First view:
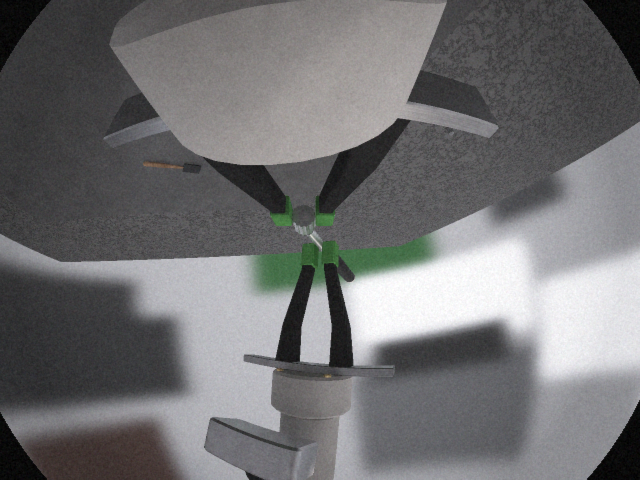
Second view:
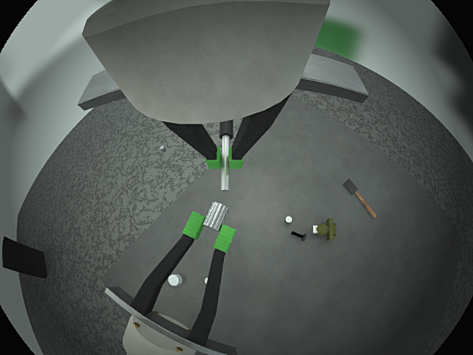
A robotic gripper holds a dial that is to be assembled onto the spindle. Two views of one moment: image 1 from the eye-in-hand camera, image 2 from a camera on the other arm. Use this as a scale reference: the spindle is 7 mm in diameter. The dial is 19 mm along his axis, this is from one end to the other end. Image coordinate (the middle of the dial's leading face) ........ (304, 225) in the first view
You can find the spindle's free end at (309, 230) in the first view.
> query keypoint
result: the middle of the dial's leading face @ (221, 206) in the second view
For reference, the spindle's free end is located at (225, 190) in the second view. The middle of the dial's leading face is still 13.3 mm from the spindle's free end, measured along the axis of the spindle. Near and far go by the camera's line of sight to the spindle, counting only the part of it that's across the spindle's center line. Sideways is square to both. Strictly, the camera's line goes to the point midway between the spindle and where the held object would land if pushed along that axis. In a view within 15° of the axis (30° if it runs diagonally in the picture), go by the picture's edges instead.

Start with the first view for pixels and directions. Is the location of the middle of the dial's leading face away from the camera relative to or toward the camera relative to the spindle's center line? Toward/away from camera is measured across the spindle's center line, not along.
Toward
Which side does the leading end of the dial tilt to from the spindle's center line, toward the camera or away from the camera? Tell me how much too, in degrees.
Away, 23.3°
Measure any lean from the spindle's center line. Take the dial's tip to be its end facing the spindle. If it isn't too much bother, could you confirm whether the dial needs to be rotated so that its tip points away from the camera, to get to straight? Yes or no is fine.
No
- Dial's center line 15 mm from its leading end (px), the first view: (303, 217)
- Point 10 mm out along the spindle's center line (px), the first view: (303, 224)
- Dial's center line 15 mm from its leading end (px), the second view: (213, 223)
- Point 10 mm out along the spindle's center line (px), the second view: (225, 202)
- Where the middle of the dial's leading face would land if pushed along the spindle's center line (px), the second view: (221, 189)
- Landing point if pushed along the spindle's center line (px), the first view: (312, 233)
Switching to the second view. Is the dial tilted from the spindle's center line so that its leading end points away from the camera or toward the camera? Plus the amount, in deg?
Away, 10.8°
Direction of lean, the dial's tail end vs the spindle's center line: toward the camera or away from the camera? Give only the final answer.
Toward
